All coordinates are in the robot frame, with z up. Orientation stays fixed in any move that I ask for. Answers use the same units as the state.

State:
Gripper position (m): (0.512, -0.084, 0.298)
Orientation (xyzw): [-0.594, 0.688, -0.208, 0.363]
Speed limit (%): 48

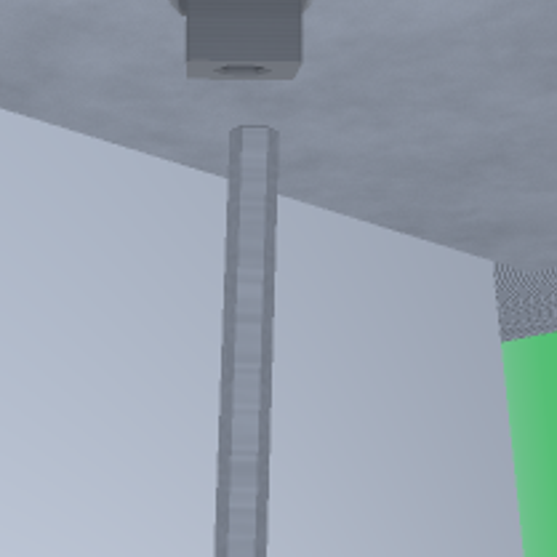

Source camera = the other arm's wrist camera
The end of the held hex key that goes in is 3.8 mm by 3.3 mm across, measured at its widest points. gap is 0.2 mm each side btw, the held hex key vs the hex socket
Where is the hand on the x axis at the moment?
0.512 m
